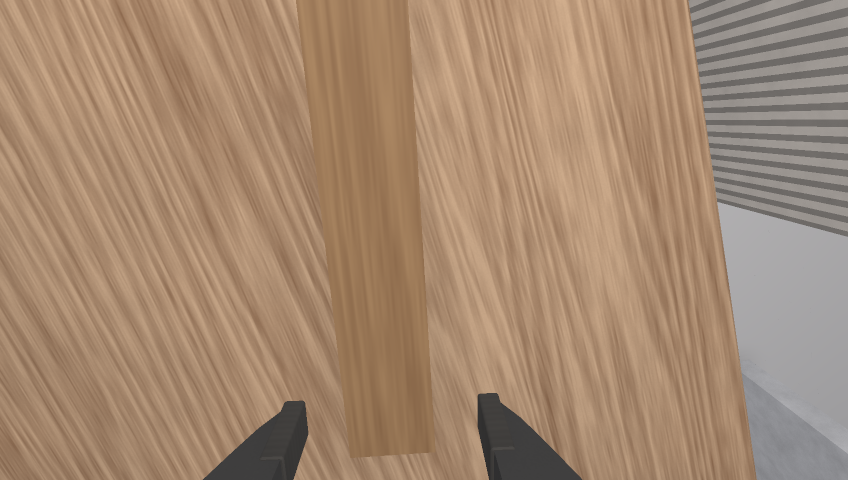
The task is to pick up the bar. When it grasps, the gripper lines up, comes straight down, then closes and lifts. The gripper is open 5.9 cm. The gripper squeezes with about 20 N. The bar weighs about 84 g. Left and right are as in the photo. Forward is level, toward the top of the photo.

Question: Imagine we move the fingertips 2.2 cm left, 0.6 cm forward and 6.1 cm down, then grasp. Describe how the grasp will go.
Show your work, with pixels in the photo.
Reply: Open fingertips: [288, 325] and [413, 320]
Their height above the table: 0.5 cm
Way in: a finger hits the bar at [416, 343].
Answer: A finger hits the bar on the way in.
